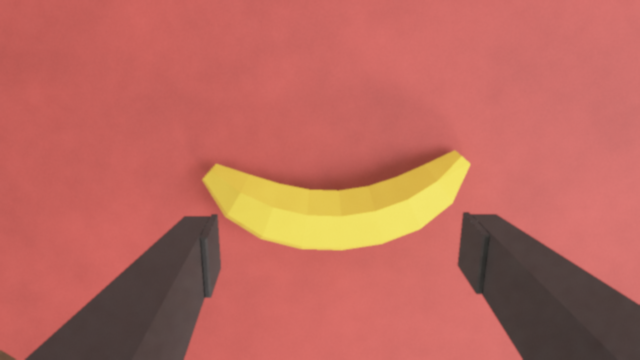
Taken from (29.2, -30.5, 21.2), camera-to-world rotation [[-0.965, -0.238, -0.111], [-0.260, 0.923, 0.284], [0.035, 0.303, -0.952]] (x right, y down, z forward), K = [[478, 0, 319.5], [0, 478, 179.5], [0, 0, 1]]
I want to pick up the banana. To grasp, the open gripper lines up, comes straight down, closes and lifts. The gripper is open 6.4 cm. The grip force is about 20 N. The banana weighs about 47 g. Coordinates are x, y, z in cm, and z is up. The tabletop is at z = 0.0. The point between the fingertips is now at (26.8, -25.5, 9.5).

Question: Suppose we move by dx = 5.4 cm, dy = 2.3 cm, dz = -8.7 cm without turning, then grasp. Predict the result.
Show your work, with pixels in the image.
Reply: Open fingertips: (118, 176) and (265, 175)
Their height above the table: 0.9 cm
Way in: a finger hits the banana at (264, 203).
Answer: A finger hits the banana on the way in.
